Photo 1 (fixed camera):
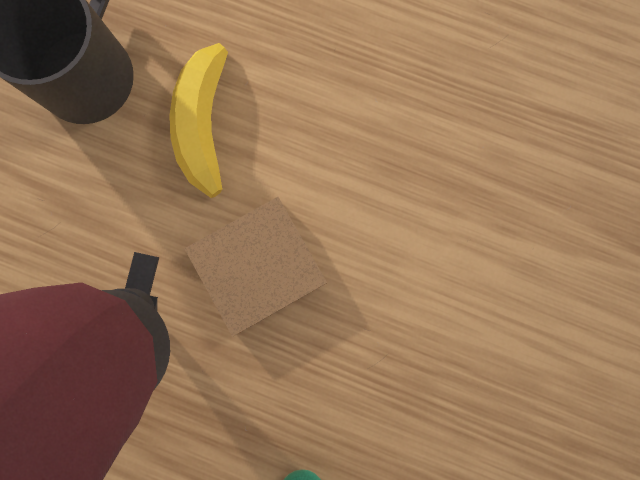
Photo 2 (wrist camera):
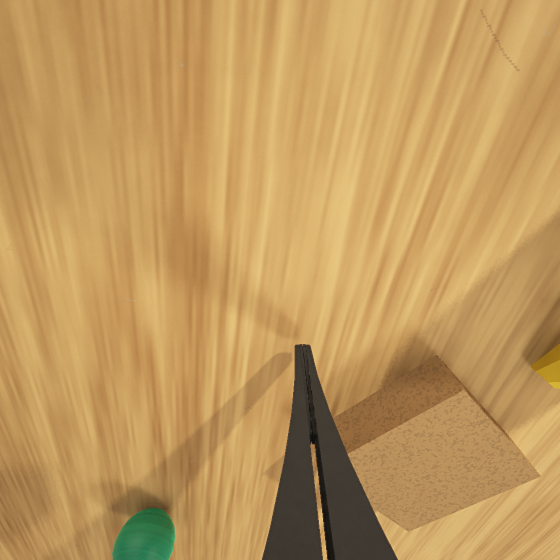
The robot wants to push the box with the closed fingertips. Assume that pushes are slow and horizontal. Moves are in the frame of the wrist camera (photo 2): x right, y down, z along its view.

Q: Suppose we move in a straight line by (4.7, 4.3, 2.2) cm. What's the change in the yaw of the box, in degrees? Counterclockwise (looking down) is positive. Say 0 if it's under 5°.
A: 0

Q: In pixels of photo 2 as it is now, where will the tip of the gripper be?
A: (388, 420)

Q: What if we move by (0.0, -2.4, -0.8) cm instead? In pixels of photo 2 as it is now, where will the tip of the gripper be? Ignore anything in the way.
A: (303, 296)

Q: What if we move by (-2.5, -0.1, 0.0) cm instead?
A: (246, 345)
